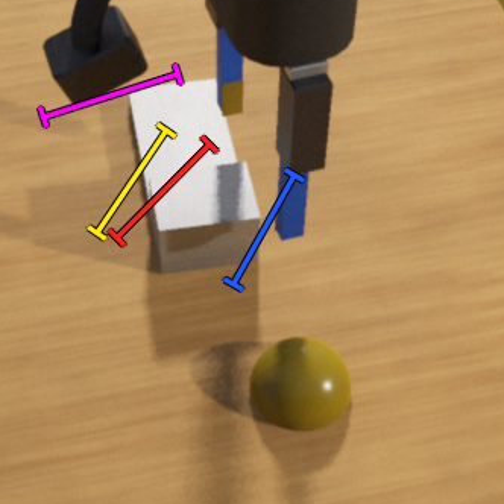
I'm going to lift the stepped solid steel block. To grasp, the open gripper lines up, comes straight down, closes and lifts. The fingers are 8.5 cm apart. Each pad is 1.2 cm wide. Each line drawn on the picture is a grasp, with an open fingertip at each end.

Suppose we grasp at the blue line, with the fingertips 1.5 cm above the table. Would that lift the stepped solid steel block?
No
